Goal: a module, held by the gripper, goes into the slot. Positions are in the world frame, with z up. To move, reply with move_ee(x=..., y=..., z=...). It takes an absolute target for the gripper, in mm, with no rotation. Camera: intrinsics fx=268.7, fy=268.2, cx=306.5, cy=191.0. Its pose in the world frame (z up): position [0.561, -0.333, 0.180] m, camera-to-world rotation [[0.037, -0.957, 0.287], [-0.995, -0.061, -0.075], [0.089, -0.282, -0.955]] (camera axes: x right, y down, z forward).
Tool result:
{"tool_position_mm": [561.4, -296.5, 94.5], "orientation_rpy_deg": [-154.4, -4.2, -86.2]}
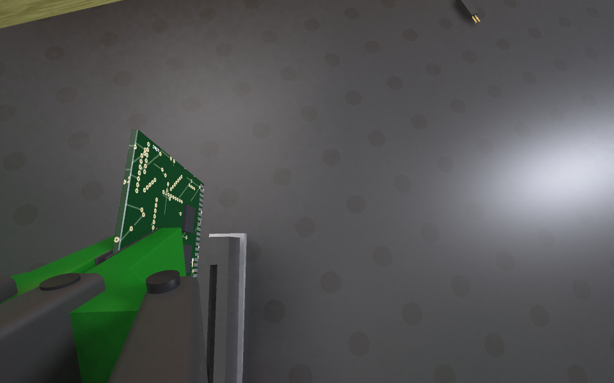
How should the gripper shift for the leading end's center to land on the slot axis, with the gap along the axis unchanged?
move_ee(x=525.6, y=-300.7, z=90.8)
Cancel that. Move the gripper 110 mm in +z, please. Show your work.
Now at [561.4, -296.5, 94.5]
Move by [0.0, 0.0, 110.0]
x: 561.4 + 0.0 = 561.4
y: -296.5 + 0.0 = -296.5
z: 94.5 + 110.0 = 204.5
=> move_ee(x=561.4, y=-296.5, z=204.5)
